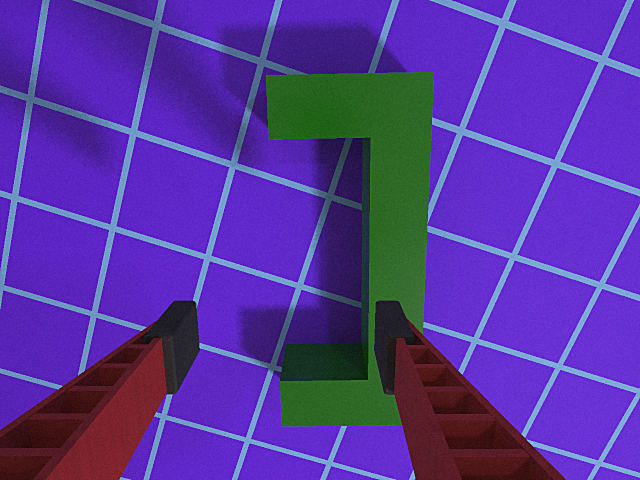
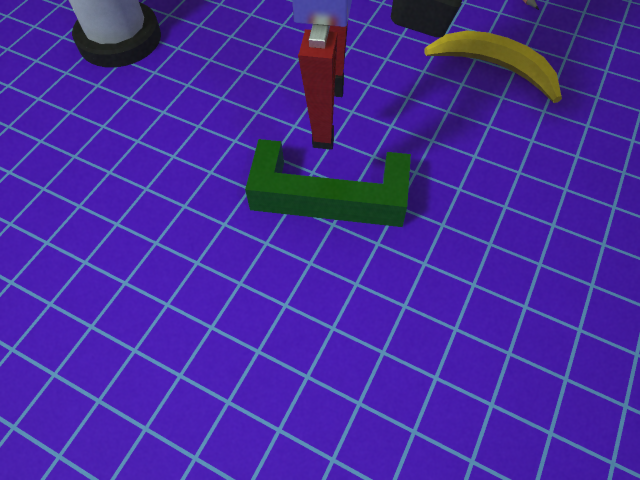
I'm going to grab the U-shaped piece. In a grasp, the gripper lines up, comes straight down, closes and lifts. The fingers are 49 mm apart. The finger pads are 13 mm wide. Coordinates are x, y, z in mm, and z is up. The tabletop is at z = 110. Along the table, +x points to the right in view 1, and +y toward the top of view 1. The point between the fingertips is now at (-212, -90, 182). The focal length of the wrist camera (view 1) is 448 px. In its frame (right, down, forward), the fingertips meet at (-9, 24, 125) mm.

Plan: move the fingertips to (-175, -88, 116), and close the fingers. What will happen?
It's held firmly, and lifts cleanly.

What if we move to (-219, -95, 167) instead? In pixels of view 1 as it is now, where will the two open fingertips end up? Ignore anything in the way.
(188, 318) and (344, 318)

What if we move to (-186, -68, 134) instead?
(298, 213) and (431, 213)
